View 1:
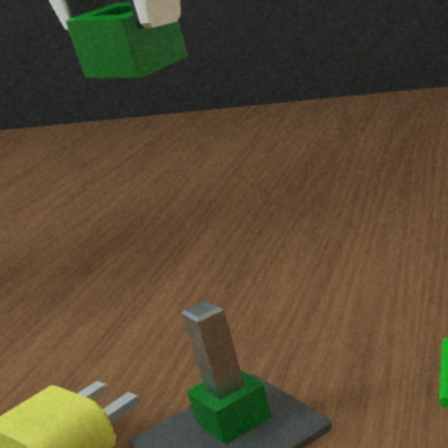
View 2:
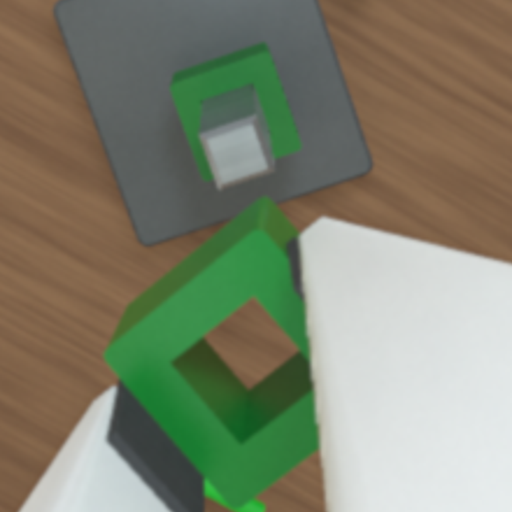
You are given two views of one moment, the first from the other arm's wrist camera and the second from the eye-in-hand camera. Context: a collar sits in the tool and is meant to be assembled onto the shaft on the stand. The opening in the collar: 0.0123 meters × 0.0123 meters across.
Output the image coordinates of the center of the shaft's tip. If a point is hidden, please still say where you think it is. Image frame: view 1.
(202, 308)
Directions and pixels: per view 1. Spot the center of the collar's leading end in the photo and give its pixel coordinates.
(137, 67)
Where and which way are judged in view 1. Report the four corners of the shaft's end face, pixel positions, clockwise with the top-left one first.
(185, 310), (206, 300), (218, 307), (197, 317)
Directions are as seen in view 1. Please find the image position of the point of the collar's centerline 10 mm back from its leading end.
(127, 34)
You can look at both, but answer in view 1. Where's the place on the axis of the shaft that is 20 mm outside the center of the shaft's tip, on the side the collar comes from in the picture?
(188, 261)
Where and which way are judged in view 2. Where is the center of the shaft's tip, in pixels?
(237, 154)
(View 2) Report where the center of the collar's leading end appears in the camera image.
(254, 323)
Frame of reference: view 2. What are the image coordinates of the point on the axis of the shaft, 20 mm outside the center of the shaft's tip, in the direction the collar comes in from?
(238, 178)
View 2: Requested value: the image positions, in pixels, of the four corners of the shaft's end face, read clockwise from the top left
(206, 139), (252, 124), (268, 168), (222, 183)
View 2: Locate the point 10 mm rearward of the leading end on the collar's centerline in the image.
(250, 350)
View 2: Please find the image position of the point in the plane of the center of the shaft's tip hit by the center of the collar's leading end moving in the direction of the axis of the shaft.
(243, 162)
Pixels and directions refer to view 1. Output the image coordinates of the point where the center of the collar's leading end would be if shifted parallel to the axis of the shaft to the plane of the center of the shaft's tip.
(205, 306)
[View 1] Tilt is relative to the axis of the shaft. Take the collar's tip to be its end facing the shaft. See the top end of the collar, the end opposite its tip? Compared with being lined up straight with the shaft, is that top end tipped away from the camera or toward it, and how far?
Toward the camera, 4 degrees.
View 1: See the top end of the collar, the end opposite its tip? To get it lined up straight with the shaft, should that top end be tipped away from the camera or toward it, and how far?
Away from the camera, 4 degrees.
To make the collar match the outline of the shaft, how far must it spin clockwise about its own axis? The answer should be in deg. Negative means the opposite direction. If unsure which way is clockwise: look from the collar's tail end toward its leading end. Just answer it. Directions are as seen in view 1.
21
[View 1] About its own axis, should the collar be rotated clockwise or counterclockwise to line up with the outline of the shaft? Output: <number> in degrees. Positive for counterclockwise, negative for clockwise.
-21
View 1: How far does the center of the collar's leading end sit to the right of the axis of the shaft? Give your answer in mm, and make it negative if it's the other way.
1.6
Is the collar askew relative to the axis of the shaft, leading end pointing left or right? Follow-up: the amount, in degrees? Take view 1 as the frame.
2 deg right
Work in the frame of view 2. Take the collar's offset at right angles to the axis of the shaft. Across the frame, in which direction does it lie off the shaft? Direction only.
right
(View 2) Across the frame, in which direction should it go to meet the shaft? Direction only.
left
